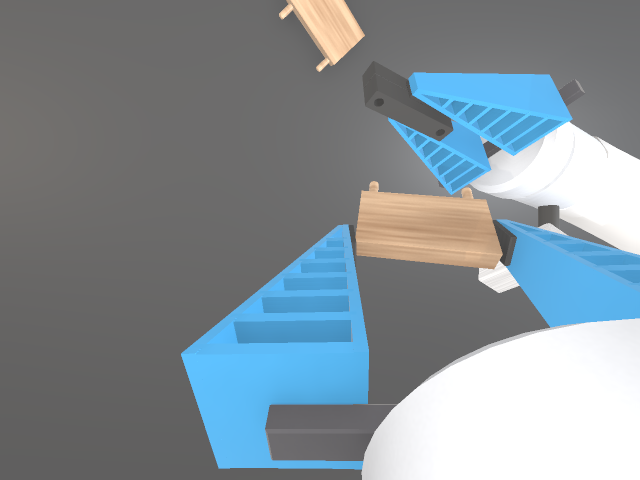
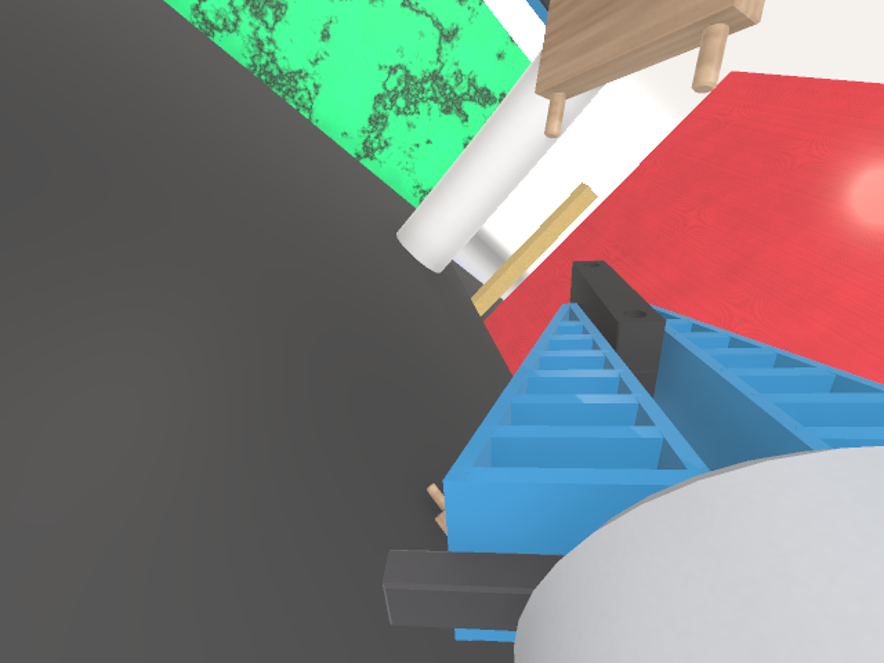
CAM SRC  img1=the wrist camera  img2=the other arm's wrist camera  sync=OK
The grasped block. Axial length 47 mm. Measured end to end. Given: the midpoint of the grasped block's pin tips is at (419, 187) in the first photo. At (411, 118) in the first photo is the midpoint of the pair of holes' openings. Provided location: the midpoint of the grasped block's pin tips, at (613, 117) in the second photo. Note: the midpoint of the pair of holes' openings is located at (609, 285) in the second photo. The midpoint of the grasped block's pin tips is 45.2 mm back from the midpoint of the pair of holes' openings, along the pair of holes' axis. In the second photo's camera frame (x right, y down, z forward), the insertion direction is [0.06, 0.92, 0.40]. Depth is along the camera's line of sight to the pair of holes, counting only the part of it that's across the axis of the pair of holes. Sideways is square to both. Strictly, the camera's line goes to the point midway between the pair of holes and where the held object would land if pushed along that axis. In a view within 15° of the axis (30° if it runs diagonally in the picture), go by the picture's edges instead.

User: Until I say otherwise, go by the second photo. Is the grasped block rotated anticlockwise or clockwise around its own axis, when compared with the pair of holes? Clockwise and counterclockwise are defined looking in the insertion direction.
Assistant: Anticlockwise
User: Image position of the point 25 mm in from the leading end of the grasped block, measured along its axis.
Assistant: (633, 12)
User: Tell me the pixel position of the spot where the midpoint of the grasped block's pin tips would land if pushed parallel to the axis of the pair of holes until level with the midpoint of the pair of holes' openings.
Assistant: (598, 286)
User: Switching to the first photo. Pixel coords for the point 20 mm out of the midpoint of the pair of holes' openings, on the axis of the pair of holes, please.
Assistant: (416, 145)
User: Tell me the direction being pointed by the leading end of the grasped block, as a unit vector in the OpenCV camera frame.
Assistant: [0.17, -0.71, 0.68]
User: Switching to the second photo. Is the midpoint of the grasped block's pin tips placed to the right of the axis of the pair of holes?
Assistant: No
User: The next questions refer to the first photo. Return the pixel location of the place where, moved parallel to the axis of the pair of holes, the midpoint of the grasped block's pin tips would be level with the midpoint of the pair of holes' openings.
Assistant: (408, 123)
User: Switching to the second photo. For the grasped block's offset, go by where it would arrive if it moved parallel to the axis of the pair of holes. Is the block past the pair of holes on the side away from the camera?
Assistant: No
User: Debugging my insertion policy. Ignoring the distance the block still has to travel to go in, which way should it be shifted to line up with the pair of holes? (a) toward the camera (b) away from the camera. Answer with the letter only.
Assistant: b
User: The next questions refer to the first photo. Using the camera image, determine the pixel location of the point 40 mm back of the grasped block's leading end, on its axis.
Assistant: (423, 242)
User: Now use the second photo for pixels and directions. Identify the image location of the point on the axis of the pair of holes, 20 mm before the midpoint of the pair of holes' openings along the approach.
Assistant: (616, 216)
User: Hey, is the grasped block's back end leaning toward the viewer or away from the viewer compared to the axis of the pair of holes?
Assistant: Away
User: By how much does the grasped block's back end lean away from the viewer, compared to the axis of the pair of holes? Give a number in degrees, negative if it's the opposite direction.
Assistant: 20
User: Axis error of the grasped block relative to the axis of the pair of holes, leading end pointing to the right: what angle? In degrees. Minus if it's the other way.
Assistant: -5
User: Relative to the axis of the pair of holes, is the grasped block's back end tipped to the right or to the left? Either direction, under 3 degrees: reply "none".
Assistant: Right
